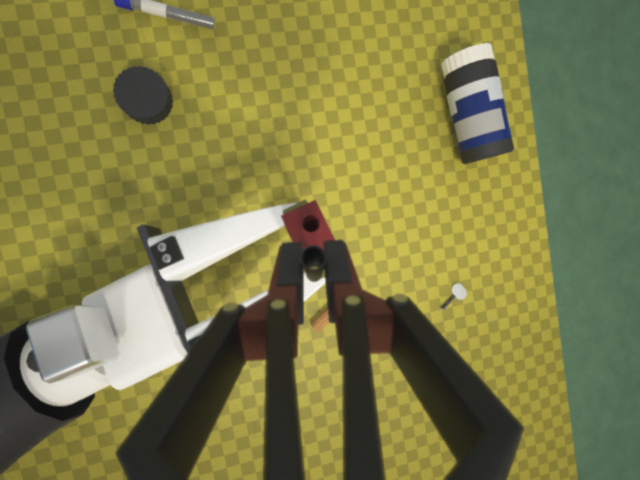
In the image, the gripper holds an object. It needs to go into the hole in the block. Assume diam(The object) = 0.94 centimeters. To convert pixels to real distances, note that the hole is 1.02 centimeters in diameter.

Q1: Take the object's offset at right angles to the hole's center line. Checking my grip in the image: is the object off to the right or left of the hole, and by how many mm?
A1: Right, 2 mm

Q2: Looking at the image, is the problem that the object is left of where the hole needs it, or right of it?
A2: It's right of it.

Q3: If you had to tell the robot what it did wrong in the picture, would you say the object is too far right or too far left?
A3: I'd say it's too far right.

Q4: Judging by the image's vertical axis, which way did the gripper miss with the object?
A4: Down
